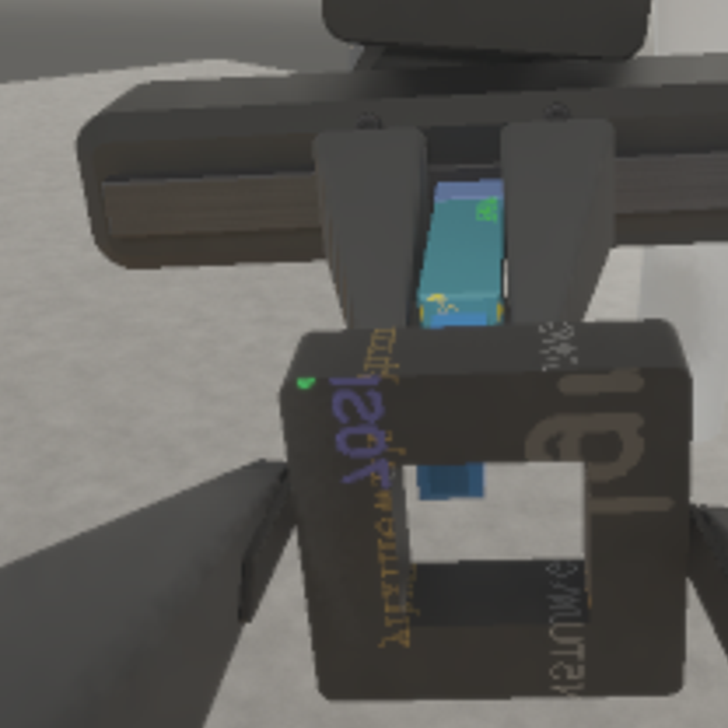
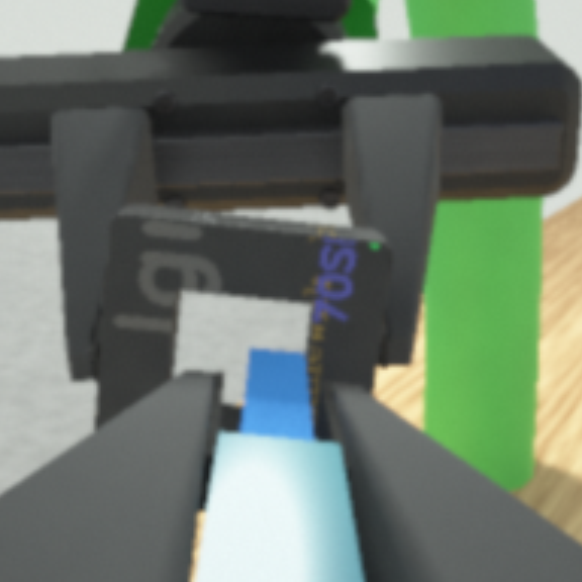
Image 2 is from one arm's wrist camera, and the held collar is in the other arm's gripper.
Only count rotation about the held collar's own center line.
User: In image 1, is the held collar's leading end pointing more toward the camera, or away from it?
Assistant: Away

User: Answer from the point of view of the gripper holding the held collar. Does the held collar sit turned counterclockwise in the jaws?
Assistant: Yes

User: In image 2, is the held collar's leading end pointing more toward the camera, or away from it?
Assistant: Toward

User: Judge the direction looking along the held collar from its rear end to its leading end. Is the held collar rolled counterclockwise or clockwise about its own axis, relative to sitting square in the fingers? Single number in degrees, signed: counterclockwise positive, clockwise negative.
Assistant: 8.7
